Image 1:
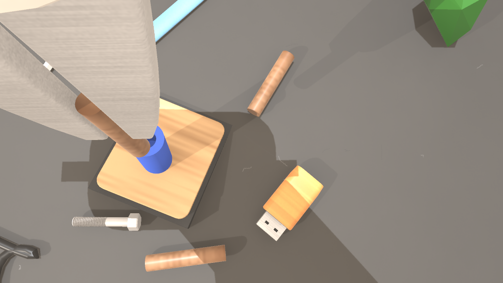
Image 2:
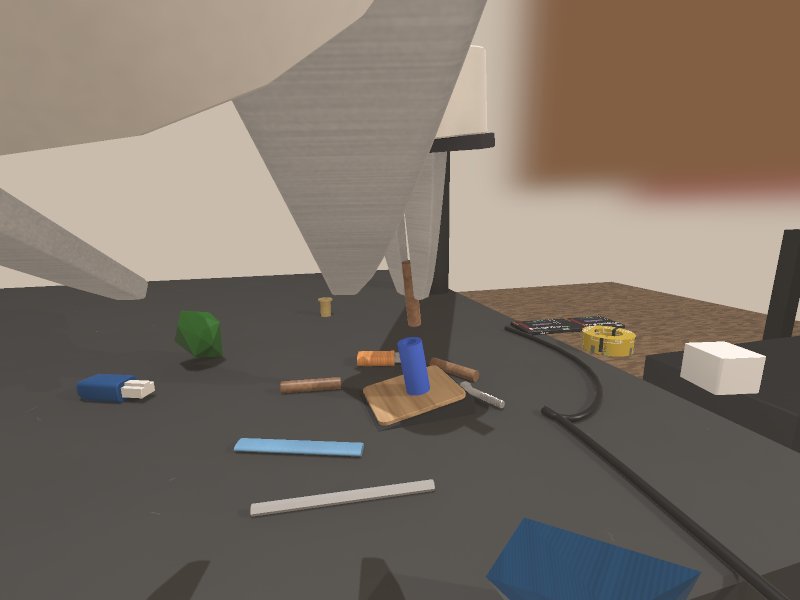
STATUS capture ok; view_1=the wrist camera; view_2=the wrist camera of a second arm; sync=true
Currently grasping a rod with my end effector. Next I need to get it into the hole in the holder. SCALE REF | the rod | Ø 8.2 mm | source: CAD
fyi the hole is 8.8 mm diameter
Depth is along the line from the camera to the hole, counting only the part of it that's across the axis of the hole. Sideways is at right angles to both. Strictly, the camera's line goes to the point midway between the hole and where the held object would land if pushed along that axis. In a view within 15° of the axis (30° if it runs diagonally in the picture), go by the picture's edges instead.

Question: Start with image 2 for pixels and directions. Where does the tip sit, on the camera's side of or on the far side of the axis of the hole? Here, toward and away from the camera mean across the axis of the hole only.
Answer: Far side

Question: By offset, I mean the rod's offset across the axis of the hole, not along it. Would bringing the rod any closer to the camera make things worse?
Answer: No

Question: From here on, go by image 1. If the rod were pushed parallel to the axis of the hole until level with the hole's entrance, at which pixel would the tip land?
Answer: [144, 154]

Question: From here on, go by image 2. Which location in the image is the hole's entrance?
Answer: [409, 341]

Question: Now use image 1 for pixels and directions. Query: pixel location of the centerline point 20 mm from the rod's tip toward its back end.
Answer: [120, 129]

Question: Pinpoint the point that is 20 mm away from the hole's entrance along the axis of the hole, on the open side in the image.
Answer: [136, 122]

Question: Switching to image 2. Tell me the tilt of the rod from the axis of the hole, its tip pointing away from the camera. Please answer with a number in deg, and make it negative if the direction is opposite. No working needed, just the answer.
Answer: 7

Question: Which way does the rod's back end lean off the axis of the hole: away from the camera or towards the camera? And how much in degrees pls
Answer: 7° towards

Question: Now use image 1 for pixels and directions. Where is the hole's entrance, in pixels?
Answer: [145, 139]

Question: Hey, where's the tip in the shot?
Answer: [139, 147]

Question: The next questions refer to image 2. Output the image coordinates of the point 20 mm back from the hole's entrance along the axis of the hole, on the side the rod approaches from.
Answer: [403, 312]

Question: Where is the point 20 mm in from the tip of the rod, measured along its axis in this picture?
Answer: [411, 294]

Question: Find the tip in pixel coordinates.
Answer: [414, 323]

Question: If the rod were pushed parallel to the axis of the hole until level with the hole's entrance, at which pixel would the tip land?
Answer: [417, 337]

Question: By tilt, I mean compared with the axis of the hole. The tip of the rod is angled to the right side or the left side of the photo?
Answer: It is angled to the left side.

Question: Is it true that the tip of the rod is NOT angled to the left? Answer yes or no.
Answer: no

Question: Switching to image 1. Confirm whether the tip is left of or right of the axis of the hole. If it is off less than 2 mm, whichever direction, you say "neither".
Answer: Left

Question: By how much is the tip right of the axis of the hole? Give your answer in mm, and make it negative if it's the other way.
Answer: -3.7
